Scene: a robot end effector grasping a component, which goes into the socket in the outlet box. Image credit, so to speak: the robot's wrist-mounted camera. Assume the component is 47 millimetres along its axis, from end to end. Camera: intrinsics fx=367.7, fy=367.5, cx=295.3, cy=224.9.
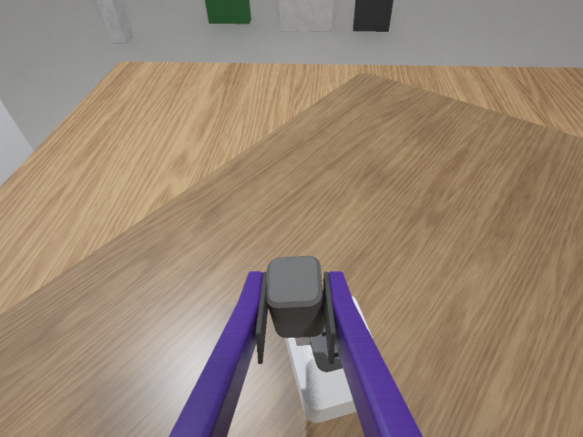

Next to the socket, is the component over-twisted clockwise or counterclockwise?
clockwise
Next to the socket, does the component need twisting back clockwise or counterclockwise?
counterclockwise
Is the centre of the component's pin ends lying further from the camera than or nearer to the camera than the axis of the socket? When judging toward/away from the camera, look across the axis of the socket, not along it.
nearer
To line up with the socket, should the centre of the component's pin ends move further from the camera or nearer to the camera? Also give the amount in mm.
5 mm further
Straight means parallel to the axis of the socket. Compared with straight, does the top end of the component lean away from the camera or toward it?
toward
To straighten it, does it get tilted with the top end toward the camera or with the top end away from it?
Top away
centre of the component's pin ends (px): (303, 331)
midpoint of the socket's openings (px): (331, 343)
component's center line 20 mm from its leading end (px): (299, 311)
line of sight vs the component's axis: 26°
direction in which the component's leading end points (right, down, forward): [0.10, 0.66, 0.75]
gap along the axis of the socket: 21 mm
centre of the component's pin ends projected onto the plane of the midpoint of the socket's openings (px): (303, 350)
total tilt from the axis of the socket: 5°
